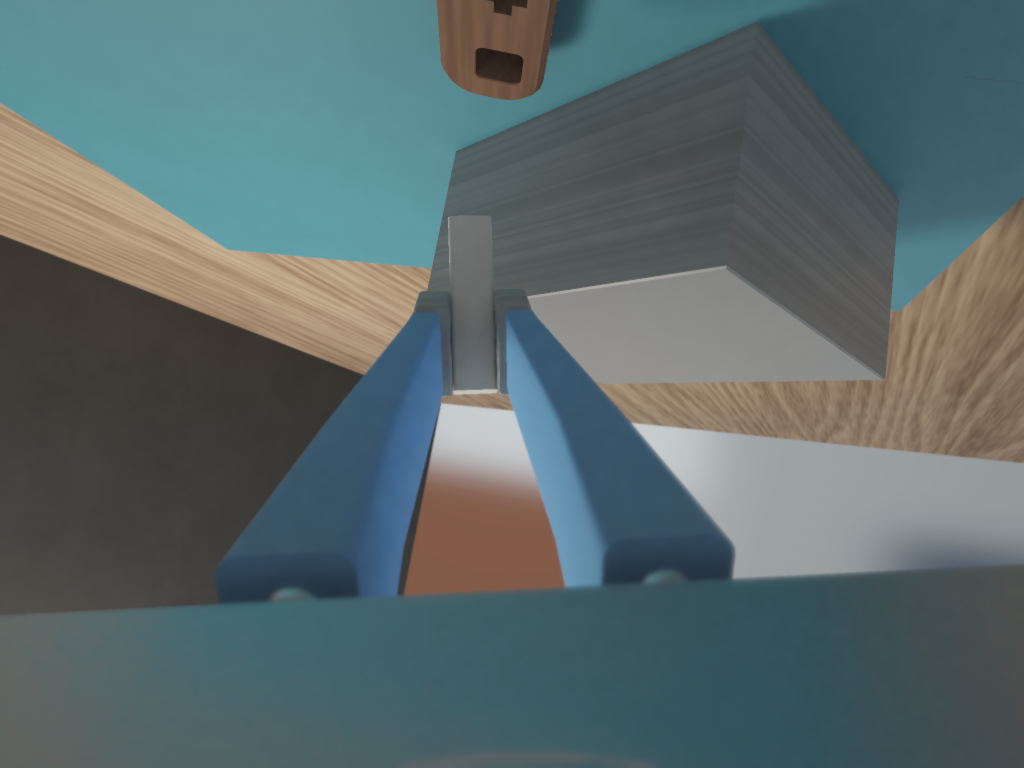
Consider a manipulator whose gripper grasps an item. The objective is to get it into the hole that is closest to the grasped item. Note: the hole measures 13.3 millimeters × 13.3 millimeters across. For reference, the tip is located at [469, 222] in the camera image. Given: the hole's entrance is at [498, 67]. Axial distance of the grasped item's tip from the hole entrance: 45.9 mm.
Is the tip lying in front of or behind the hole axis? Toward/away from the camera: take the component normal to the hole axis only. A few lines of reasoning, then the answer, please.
Tip at [469, 222], hole at [498, 67]
Gap along the axis ≈ 45.9 mm
Pushed straight in, it lands at [499, 74]
Its miss has a component of 7.0 px away from the viewer
Scale that way ≈ 2.17 px/mm
Offset = 7.0 / 2.17 = 3.2 mm
=> behind

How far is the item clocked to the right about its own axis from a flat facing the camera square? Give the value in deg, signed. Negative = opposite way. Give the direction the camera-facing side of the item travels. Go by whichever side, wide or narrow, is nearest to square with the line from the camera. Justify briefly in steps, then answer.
Across its tip, its midline runs from [448, 223] to [491, 222]
Square to the camera, that would run from [448, 223] to [491, 222]
So it's rolled about 0°
=> 0

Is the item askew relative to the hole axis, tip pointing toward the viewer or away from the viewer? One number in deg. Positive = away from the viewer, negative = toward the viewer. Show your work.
If it were straight, the item would be seen about 67° from end-on
It's seen about 71° from end-on
Its tail end leans 71 - 67 = 4° away from the viewer, so its tip points toward the viewer
=> -4

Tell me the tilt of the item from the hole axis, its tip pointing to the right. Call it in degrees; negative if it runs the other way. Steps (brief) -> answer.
Tip at [469, 222]
30 mm back along its center line: [473, 330]
If it were straight, that would be at [449, 327]
The difference has a component of 24.4 px to the right
At about 3.74 px/mm, that's 24.4 / 3.74 = 6.5 mm
Its tail end leans asin(6.5 / 30) = 13° that way, so its tip points to the left
=> -13

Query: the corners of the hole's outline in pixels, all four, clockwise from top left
[475, 47], [523, 56], [520, 86], [475, 77]

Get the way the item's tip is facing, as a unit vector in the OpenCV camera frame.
[-0.04, -0.99, 0.10]

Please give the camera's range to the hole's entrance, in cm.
21.0 cm

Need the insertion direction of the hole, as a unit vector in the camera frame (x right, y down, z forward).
[0.17, -0.97, 0.18]
